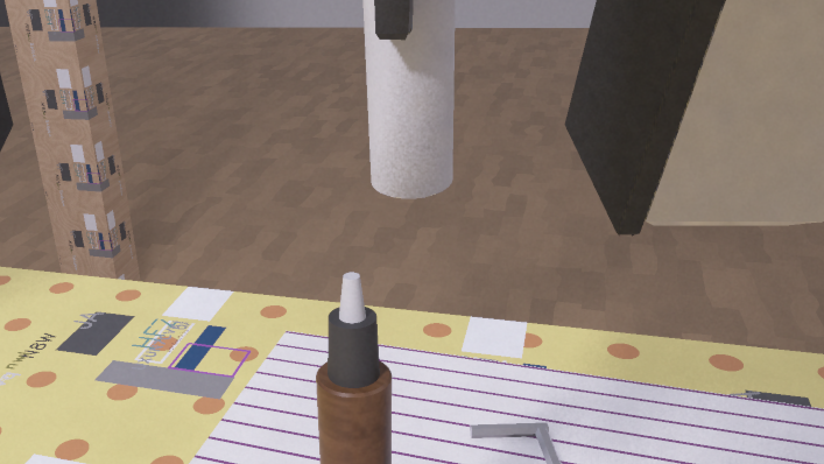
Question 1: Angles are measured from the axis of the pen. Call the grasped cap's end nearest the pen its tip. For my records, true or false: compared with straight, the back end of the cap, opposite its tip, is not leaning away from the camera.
True
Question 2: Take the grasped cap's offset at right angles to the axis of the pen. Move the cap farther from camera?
No
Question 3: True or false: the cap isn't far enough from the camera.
False
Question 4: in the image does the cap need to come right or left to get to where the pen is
left
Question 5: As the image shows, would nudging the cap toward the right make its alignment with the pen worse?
Yes
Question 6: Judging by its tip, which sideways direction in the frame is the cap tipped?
Right
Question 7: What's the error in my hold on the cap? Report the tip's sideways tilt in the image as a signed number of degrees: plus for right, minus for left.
2°
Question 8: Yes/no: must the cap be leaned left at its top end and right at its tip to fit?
no
